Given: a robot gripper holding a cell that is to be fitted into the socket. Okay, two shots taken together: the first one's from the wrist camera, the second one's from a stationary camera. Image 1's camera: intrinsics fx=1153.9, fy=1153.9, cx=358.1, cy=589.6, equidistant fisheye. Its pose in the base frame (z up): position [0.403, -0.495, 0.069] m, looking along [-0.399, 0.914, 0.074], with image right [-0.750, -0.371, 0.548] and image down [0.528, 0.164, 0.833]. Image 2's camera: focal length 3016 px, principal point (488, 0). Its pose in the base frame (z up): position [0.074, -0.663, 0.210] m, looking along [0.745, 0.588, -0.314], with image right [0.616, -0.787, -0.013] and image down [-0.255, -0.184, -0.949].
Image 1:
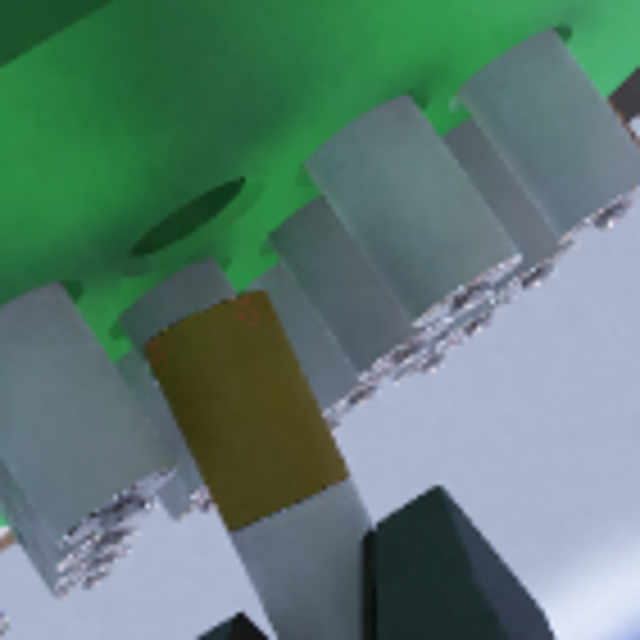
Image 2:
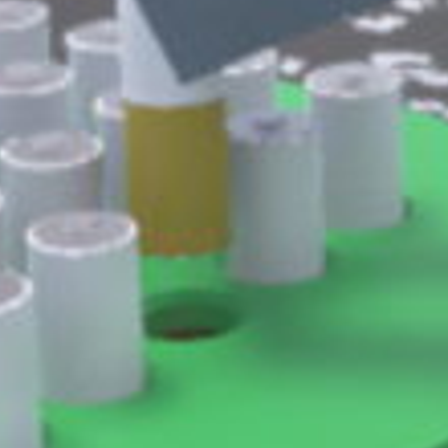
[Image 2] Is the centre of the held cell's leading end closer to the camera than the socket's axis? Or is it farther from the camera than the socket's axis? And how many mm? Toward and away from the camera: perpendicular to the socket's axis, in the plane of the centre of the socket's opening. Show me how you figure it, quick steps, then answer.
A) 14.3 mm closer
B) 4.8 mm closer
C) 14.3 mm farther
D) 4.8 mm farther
Image 2: tip at (180, 246), socket at (186, 314)
Image 1: tip at (203, 318), socket at (193, 227)
Let g be the gap along the axis, d the offset away from image 2's camera, and s the offset to the right in image 2
s ≈ -0.4 mm
In image 2 it looks 9.5 mm out along the axis: 0.91 g + 0.41 d = 9.5
In image 1 it looks -4.4 mm across the axis (right is positive): -0.95 d - 0.31 s = -4.4
Solving: g = 8.3 mm, d = 4.8 mm
Answer: D
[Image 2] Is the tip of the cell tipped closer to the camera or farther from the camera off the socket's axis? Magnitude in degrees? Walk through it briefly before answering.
Tip at (180, 246)
20 mm back along its center line: (174, 107)
If it were straight, that would be at (174, 113)
The difference has a component of 7.8 px farther from the camera
At about 2.49 px/mm, that's 7.8 / 2.49 = 3.1 mm
Its tail end leans asin(3.1 / 20) = 9° that way, so its tip points closer to the camera
Answer: closer, 9°
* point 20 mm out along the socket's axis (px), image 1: (298, 384)
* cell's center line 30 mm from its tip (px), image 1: (323, 576)
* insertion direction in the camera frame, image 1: [-0.55, -0.83, -0.07]
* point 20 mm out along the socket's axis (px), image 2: (180, 181)
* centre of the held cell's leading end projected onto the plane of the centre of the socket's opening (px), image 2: (183, 301)
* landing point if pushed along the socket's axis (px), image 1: (161, 254)
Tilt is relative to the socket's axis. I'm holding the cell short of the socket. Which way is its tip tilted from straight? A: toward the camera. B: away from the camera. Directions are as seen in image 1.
A
